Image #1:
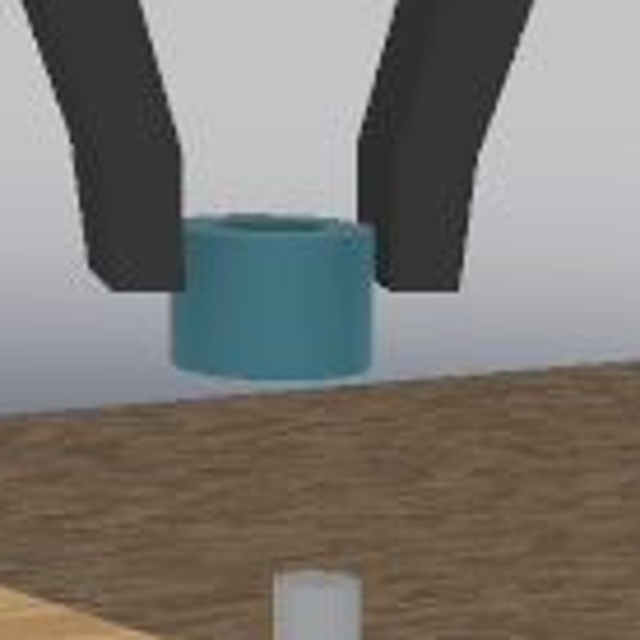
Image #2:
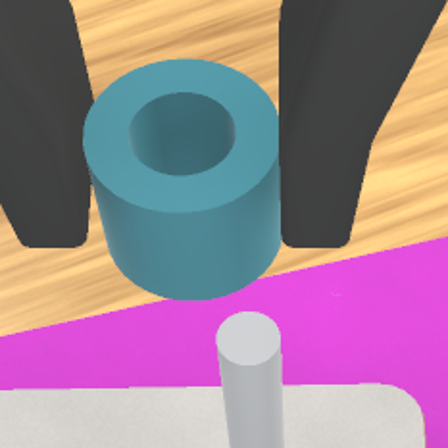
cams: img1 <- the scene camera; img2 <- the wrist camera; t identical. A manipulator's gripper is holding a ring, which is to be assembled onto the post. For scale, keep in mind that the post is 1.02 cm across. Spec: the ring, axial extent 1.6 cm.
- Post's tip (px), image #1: (316, 579)
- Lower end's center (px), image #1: (271, 365)
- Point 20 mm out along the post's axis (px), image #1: (317, 414)
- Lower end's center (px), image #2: (194, 229)
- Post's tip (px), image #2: (248, 338)
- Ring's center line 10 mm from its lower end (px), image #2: (187, 172)
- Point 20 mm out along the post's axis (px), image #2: (241, 250)
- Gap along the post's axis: 26 mm
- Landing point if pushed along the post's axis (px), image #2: (210, 347)
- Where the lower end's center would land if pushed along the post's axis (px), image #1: (271, 583)
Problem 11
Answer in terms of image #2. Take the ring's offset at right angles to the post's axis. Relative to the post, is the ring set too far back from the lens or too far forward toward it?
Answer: Too far forward toward the lens, 1 mm.
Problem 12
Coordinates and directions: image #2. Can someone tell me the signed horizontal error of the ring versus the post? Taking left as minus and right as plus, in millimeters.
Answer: -6 mm
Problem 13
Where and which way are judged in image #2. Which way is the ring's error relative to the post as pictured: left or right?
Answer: Left
